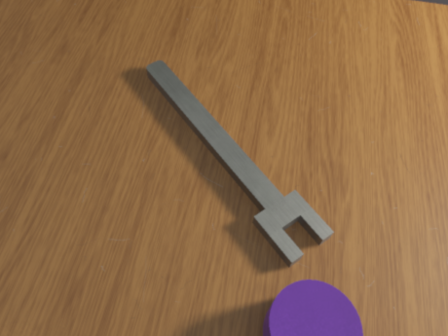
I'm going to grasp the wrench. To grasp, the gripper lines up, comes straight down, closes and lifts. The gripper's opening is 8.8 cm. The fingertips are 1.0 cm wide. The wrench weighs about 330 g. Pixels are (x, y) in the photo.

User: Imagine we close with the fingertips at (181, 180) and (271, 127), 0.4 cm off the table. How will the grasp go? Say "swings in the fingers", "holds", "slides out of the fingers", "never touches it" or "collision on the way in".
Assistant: holds
